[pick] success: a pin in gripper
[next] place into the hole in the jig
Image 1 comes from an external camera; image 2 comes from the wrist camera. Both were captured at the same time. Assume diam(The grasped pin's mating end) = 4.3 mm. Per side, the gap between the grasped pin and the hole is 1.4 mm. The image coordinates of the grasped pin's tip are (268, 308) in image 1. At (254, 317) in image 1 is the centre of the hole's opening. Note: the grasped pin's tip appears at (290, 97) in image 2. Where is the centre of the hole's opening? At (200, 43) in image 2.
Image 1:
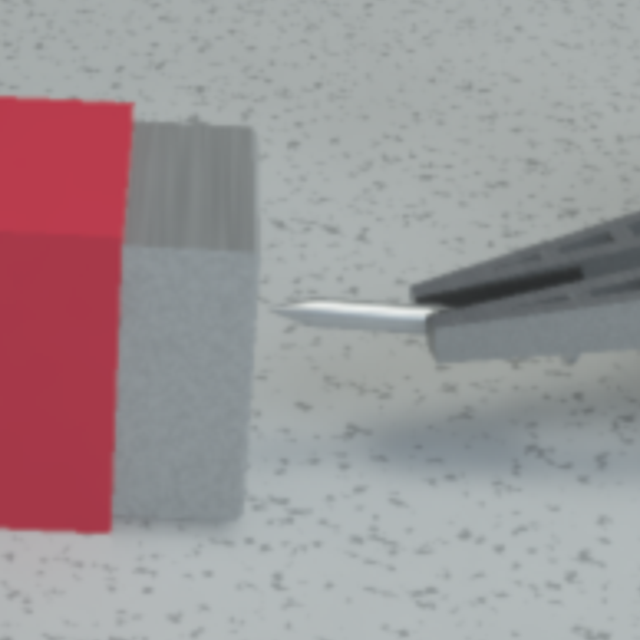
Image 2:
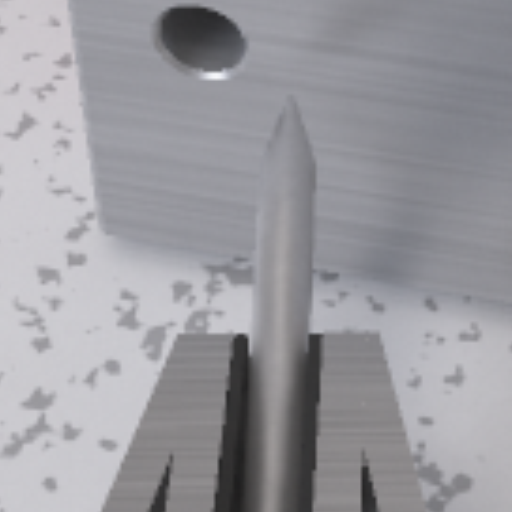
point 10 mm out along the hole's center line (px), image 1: (326, 320)
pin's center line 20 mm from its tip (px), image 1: (404, 318)
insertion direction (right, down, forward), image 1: [-1.00, -0.05, -0.01]
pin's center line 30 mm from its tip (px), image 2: (275, 448)
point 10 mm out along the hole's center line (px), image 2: (163, 135)
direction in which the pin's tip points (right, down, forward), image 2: [-0.01, -0.76, 0.65]
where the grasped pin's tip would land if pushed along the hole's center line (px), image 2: (297, 77)
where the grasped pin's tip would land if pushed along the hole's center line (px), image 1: (252, 308)
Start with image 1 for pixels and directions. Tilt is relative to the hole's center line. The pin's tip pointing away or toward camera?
toward
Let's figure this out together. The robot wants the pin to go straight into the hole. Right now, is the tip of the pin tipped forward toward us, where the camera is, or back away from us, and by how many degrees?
Forward toward us, 14 degrees.
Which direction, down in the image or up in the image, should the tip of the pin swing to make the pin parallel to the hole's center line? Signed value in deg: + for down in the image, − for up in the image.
1
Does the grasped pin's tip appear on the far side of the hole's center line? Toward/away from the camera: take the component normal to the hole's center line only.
yes
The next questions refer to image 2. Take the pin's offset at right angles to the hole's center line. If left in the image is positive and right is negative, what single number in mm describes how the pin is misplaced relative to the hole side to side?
-8.0 mm
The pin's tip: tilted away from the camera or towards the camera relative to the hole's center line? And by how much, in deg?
towards, 3 degrees
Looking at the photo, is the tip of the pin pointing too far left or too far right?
It's pointing too far left.
